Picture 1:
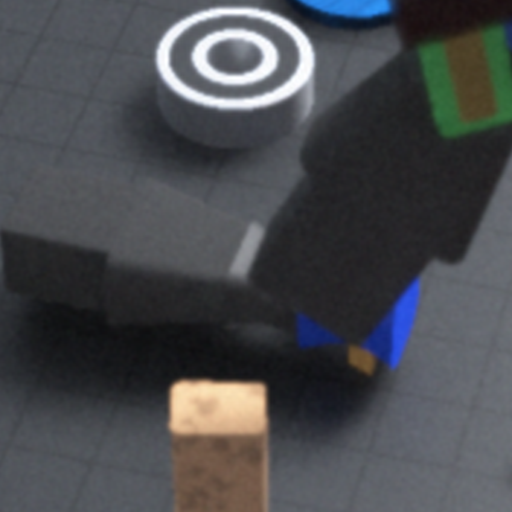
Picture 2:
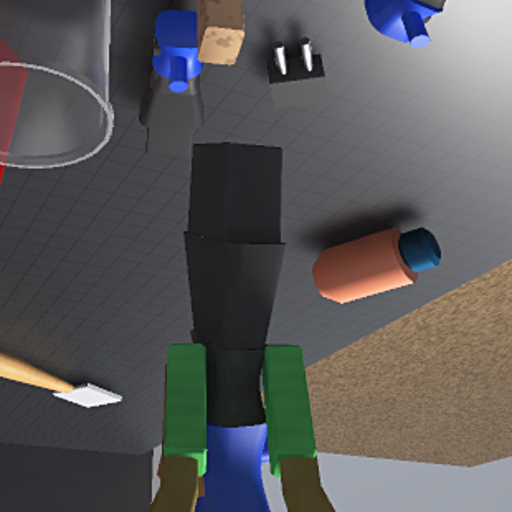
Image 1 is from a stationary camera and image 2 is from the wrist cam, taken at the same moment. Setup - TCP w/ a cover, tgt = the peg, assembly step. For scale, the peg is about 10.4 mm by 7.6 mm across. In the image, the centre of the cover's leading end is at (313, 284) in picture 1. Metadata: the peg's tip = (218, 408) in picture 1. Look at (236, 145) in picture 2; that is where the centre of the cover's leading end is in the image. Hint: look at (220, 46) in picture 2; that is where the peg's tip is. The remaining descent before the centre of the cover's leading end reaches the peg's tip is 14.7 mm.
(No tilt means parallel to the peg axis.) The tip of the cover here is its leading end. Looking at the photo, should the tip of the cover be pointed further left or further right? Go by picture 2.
It should be pointed further left.

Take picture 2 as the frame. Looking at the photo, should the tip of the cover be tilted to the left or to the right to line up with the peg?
To the left.

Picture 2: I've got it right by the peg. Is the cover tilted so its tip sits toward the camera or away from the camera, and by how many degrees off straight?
Tip toward the camera, 28.9°

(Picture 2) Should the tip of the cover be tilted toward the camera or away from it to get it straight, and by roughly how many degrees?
Away from the camera, 28.9°

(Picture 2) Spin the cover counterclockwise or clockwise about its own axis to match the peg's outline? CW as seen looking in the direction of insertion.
Counterclockwise

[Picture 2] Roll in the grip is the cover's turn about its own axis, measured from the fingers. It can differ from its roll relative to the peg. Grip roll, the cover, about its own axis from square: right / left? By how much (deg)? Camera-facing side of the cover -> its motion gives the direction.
Right, 24.2°

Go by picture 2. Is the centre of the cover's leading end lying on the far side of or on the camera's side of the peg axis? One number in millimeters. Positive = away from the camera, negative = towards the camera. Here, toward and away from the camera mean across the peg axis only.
11.4

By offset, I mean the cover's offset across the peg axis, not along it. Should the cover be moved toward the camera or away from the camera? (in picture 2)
toward the camera
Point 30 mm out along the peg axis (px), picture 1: (212, 209)
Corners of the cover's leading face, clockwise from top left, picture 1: (269, 218), (381, 289), (358, 352), (243, 279)
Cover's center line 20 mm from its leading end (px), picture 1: (409, 163)
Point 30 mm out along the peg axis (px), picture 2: (227, 191)
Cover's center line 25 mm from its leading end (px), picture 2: (230, 293)
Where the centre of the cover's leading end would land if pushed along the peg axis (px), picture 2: (232, 82)
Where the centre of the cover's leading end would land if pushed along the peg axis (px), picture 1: (312, 378)

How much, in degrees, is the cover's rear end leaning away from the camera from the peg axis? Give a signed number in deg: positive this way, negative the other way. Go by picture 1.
0.6
